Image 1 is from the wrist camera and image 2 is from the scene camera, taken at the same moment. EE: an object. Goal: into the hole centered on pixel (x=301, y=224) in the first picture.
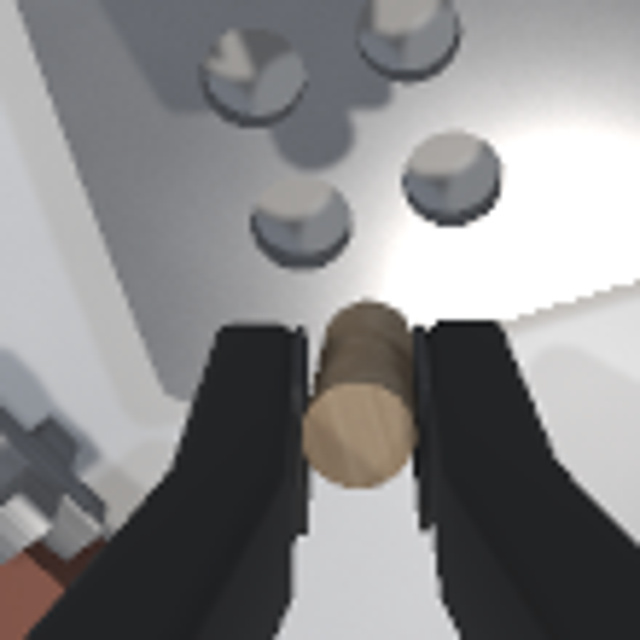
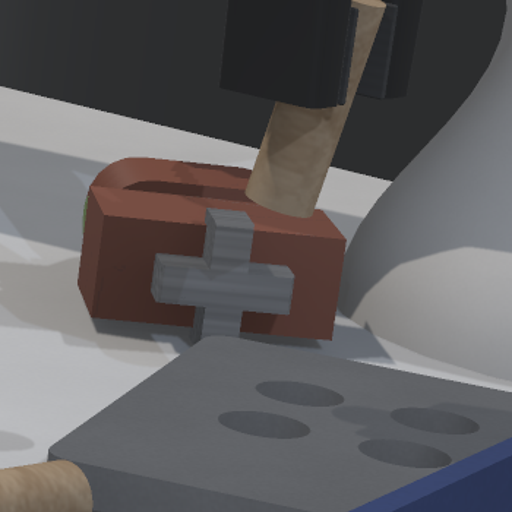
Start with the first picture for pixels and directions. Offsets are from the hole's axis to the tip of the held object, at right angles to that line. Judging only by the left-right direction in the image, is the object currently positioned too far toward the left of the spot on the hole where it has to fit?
No
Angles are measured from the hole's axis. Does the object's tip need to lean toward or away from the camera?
It needs to lean toward the camera.
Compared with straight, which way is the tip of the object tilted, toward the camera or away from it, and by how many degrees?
Away from the camera, 11°
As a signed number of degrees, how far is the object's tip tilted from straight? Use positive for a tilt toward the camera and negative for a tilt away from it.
-11°
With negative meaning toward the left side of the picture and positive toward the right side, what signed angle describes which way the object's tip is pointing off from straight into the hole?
+3°
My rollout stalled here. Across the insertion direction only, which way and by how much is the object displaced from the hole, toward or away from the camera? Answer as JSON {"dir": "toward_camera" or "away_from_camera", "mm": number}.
{"dir": "away_from_camera", "mm": 4}
